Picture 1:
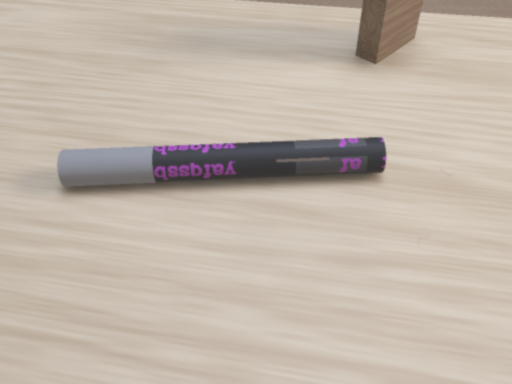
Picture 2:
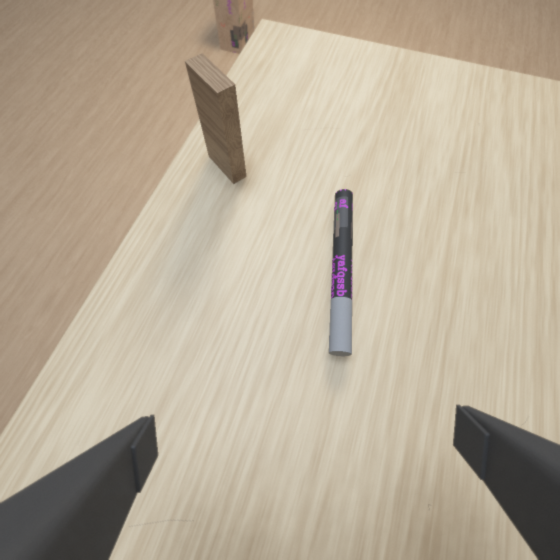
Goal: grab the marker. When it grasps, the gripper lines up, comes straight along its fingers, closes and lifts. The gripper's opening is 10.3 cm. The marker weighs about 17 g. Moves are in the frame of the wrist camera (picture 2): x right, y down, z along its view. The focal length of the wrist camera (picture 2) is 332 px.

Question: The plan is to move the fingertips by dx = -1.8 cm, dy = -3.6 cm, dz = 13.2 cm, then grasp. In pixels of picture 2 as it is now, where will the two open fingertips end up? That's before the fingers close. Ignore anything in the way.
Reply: [198, 302] and [337, 299]

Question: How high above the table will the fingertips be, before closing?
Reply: 1.1 cm

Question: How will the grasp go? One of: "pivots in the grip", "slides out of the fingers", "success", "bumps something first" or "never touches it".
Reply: bumps something first
